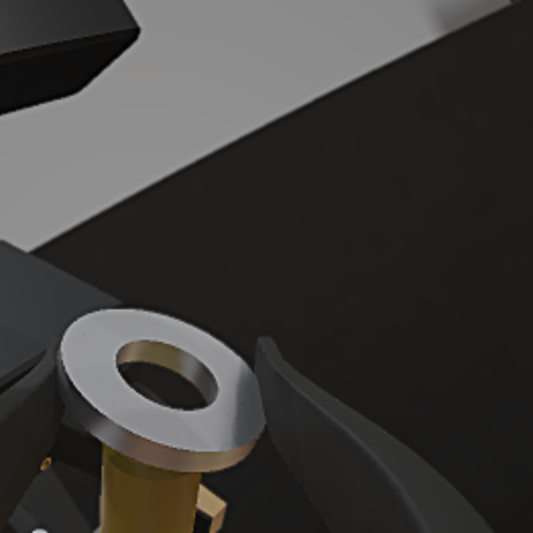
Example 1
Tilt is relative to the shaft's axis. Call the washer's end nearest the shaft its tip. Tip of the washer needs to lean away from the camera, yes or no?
Yes
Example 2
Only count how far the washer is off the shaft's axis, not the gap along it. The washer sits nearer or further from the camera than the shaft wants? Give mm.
Further, 7 mm.
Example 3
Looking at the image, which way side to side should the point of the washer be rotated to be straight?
Right
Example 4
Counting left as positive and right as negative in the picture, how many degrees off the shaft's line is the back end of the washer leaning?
-16°
